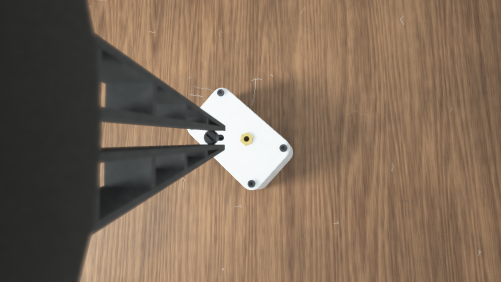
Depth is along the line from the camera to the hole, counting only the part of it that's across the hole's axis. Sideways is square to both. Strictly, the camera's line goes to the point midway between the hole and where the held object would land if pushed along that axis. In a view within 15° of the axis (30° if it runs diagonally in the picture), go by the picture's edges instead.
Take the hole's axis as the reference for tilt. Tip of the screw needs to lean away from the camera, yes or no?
No
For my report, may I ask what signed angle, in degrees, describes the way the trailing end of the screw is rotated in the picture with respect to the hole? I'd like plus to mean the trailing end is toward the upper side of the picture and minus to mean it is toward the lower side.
-7°
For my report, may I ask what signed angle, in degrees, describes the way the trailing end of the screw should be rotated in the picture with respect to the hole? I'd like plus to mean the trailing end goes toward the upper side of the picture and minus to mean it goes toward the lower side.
+7°
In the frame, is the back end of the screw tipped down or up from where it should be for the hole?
down
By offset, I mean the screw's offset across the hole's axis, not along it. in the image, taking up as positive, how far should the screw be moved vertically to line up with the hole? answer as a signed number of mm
+7.1 mm
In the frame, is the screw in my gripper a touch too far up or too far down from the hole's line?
down
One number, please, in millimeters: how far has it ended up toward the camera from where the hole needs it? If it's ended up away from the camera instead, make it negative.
-3.4 mm
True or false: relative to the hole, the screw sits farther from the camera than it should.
True
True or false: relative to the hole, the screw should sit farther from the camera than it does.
False
